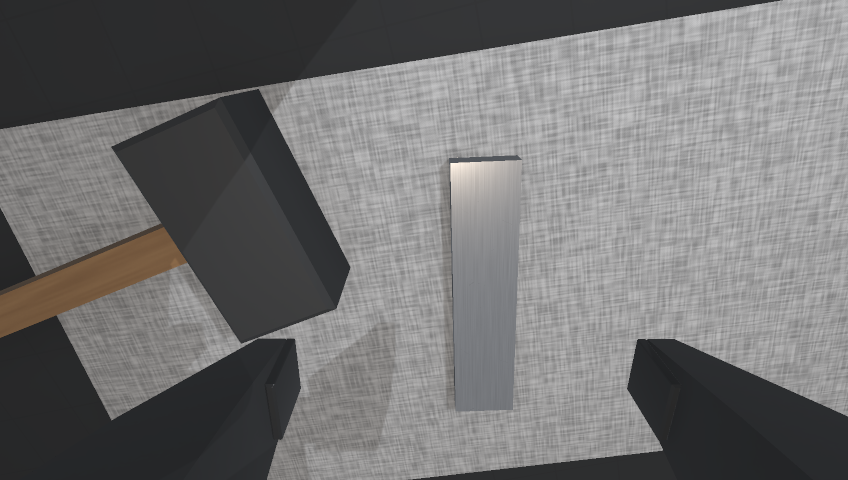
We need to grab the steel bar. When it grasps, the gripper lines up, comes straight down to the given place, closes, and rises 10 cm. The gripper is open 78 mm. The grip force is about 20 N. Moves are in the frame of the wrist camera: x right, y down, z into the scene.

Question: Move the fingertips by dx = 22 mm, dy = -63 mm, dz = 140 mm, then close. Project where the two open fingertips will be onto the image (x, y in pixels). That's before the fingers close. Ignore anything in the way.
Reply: [410, 177] and [554, 177]

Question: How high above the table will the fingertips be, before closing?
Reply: 5 mm

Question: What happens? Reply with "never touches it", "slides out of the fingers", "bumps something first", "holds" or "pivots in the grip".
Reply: pivots in the grip

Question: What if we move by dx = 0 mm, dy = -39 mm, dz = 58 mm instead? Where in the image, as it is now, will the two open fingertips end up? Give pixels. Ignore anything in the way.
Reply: [342, 211] and [558, 211]

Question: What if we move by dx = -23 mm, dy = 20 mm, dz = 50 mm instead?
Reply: [269, 384] and [497, 384]
